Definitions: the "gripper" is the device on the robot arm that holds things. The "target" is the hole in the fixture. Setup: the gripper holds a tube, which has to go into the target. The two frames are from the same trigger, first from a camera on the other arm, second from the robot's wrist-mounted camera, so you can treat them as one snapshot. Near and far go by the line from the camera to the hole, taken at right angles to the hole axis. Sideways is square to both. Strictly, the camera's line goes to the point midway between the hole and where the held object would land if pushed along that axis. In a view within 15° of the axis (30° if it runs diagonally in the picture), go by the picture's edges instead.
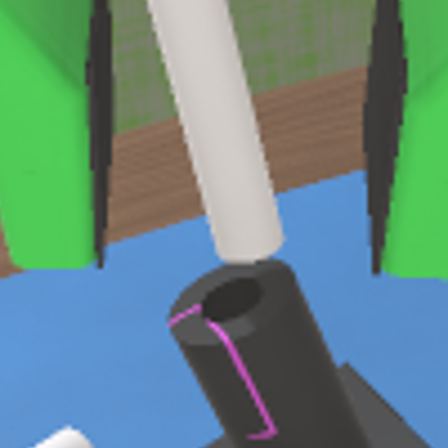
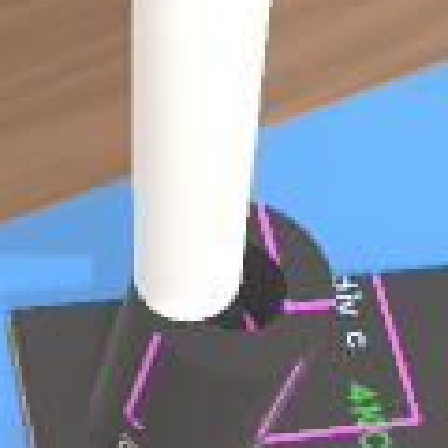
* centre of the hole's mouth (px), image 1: (231, 299)
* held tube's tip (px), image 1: (250, 243)
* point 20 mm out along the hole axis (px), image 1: (192, 222)
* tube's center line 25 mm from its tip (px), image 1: (222, 136)
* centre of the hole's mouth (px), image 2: (236, 284)
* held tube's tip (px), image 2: (187, 274)
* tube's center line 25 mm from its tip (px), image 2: (193, 160)
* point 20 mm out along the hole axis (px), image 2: (272, 204)
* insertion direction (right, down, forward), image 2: [-0.17, 0.42, 0.89]
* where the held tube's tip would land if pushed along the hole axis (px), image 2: (176, 303)
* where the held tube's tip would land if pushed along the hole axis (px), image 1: (264, 273)
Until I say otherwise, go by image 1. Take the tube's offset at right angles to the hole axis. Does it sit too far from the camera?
Yes.
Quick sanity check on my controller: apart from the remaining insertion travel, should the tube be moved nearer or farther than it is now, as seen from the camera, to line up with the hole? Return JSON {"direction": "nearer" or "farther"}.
{"direction": "nearer"}
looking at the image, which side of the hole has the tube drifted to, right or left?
right
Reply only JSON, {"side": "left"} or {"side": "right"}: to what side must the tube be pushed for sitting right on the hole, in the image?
{"side": "left"}
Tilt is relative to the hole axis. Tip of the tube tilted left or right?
Left
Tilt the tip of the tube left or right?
Right
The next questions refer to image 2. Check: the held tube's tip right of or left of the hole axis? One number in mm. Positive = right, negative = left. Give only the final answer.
-6.4
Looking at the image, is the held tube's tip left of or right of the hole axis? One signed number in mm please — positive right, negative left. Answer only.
-6.4
